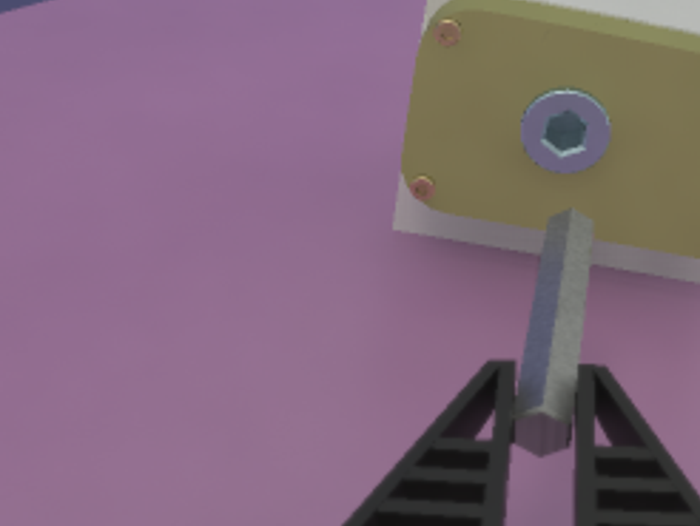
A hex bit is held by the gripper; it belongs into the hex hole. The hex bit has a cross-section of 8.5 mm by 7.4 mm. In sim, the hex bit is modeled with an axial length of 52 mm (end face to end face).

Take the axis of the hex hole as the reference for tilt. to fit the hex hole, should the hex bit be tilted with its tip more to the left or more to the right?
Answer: left

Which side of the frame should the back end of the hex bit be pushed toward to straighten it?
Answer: Right

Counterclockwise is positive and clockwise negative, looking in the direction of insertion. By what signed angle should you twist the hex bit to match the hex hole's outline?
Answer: -9°

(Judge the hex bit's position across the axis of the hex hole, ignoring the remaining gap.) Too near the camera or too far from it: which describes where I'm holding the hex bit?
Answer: Too near the camera.

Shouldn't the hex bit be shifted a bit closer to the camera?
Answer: No

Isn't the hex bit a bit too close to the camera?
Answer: Yes
